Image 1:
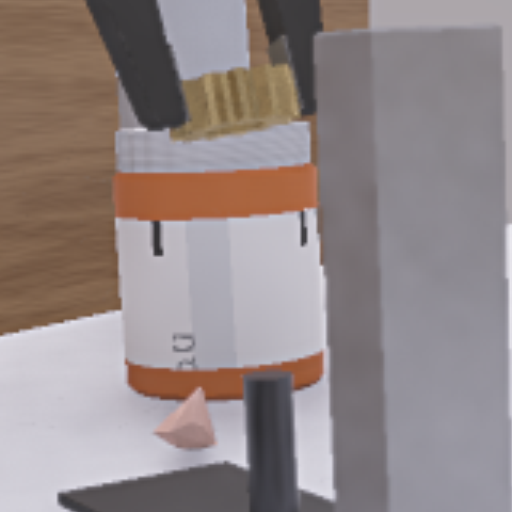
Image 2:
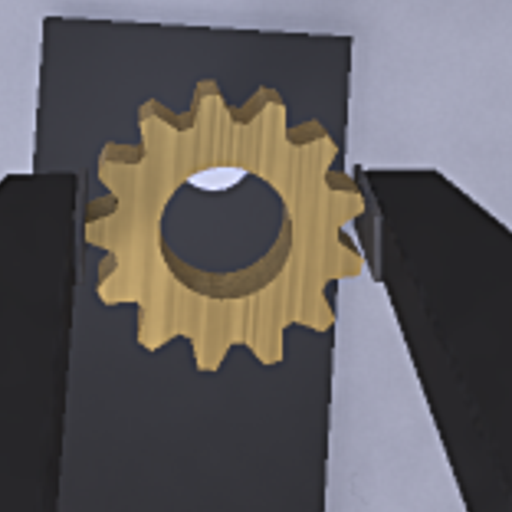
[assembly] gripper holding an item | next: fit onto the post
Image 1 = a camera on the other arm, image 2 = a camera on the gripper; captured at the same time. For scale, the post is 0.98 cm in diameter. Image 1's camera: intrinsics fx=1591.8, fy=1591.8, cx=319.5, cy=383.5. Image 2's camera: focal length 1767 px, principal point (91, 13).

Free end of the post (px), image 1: (267, 374)
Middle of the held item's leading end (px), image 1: (235, 129)
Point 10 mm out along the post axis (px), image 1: (264, 323)
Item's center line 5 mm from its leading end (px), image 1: (230, 103)
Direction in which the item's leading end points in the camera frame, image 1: [0.18, 0.98, 0.05]
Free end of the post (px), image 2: (213, 149)
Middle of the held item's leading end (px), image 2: (220, 211)
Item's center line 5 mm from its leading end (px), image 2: (223, 222)
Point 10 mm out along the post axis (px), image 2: (214, 148)
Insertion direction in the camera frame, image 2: [0.06, 0.09, 0.99]
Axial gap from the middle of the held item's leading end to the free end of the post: 0.0472 m
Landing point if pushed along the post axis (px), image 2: (214, 203)
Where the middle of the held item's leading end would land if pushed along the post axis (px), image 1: (248, 370)
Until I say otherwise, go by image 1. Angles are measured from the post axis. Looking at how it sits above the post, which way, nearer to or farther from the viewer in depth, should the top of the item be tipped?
Toward the viewer
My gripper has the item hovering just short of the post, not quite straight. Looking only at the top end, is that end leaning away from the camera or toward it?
Away from the camera.
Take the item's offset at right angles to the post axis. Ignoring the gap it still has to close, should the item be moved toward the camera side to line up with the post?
Yes
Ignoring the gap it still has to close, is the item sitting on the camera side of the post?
No
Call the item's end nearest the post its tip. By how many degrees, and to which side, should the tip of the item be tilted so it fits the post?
8° to the left
